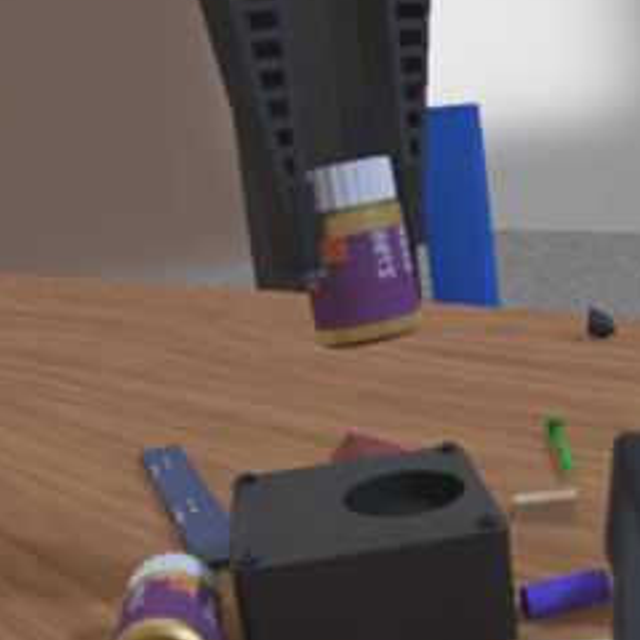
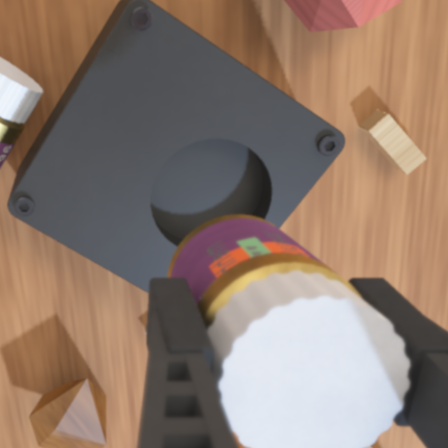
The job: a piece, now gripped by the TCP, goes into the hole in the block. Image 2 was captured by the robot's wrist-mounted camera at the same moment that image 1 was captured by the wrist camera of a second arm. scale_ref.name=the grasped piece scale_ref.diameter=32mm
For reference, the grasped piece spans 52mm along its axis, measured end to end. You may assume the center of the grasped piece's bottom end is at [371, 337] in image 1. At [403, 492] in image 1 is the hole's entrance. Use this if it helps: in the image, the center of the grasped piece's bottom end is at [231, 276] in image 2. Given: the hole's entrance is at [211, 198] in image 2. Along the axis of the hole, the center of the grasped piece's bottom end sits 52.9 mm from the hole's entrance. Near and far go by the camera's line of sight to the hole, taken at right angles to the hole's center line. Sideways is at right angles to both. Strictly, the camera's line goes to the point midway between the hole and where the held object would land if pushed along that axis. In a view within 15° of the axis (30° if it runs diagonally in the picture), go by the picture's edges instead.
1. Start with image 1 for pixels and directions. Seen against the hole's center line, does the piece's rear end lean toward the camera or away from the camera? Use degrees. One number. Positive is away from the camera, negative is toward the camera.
5
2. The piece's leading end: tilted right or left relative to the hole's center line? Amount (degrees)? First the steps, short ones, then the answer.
Leading end at [371, 337]
50 mm back along its center line: [339, 173]
If it were straight, that would be at [351, 172]
The difference has a component of 12.5 px left
At about 3.41 px/mm, that's 12.5 / 3.41 = 3.7 mm
Its rear end leans asin(3.7 / 50) = 4° that way, so its leading end points right
Answer: right, 4°
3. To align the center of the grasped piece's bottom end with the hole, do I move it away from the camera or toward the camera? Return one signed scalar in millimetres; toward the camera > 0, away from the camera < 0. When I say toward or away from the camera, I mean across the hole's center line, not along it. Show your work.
Image 1: leading end at [371, 337], hole at [403, 492]
Image 2: leading end at [231, 276], hole at [211, 198]
Let g be the gap along the axis, d the offset away from image 1's camera, and s the offset to the right in image 1
s ≈ -3.9 mm
In image 1 it looks 47.1 mm out along the axis: 0.93 g + 0.37 d = 47.1
In image 2 it looks -6.3 mm across the axis (right is positive): 0.95 d + 0.3 s = -6.3
Solving: g = 52.8 mm, d = -5.4 mm
Answer: -5.4
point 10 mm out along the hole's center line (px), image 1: [400, 463]
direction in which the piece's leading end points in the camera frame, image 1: [0.19, 0.97, 0.16]
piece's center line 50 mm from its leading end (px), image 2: [309, 378]
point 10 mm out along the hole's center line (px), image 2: [218, 208]
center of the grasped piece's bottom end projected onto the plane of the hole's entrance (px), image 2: [191, 204]
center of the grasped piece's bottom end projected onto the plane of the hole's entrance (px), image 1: [392, 500]
